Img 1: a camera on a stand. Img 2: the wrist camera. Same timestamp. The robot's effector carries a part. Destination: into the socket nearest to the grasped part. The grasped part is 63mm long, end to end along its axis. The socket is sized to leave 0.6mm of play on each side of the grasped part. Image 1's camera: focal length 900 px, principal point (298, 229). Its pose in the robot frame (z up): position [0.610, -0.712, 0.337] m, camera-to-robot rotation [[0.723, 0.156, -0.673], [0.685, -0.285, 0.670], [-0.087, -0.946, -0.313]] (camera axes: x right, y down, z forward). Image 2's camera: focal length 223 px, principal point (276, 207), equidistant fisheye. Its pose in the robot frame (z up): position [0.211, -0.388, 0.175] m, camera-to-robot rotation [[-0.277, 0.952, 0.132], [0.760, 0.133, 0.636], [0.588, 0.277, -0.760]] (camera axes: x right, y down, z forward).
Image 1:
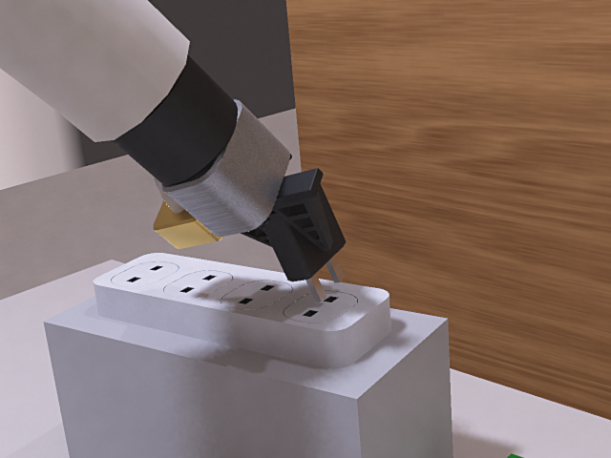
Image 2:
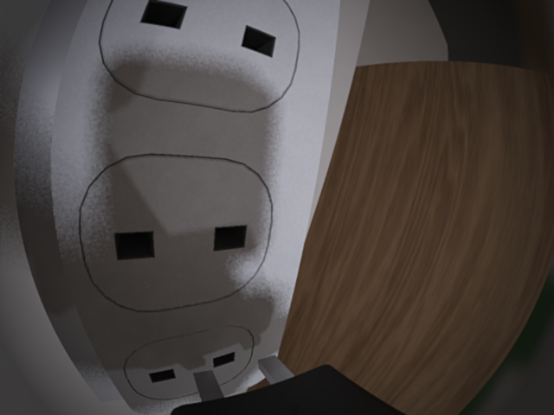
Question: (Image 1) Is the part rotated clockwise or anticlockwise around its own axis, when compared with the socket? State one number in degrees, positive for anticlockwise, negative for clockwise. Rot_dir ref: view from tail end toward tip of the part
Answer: 0

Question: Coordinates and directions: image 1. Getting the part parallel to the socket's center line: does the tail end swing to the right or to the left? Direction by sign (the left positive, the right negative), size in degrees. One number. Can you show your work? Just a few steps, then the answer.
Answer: Tip at (330, 289)
30 mm back along its center line: (310, 245)
If it were straight, that would be at (326, 241)
The difference has a component of 16.5 px to the left
At about 1.73 px/mm, that's 16.5 / 1.73 = 9.5 mm
Its tail end leans asin(9.5 / 30) = 18° that way, so its tip points to the right
So: -18

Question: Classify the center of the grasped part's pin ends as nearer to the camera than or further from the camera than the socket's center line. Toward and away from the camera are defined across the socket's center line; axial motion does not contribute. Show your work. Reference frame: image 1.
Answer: Image 1: tip at (330, 289), socket at (320, 306)
Image 2: tip at (235, 368), socket at (194, 368)
Let g be the gap along the axis, d the offset away from image 1's camera, and s the offset to the right in image 1
s ≈ 6.7 mm
In image 1 it looks 9.0 mm out along the axis: 0.92 g + 0.39 d = 9.0
In image 2 it looks 12.5 mm across the axis (right is positive): 0.91 d + 0.42 s = 12.5
Solving: g = 5.3 mm, d = 10.6 mm
So: further

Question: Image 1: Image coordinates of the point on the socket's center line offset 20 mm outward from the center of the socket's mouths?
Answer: (317, 274)

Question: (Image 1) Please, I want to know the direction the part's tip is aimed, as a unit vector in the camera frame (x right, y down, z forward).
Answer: [0.40, 0.88, 0.27]

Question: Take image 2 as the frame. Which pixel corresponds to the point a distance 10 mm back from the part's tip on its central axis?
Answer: (247, 387)

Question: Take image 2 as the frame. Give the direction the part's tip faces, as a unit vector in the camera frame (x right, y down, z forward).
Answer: [-0.47, 0.00, 0.88]

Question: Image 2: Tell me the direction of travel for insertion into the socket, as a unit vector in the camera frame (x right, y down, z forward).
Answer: [-0.59, -0.28, 0.76]

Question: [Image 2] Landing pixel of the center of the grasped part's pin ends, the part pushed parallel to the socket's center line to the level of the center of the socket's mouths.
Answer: (228, 357)

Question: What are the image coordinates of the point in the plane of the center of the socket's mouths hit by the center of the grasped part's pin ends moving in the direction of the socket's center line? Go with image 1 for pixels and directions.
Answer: (331, 298)
